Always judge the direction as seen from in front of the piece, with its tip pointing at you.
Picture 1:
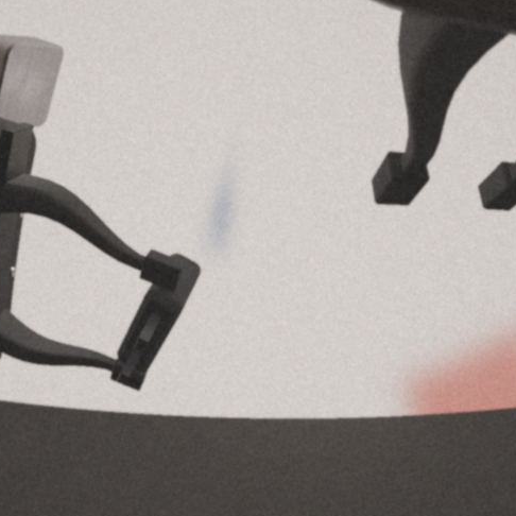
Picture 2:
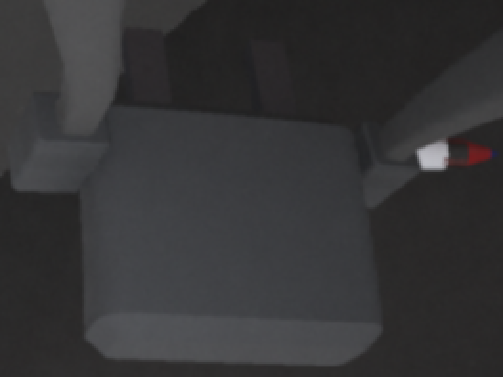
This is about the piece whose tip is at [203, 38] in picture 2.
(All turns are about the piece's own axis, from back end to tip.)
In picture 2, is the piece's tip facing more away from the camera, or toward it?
Away
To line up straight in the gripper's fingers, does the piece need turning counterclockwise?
Yes
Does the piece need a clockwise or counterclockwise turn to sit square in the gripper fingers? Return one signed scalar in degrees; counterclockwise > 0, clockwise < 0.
8
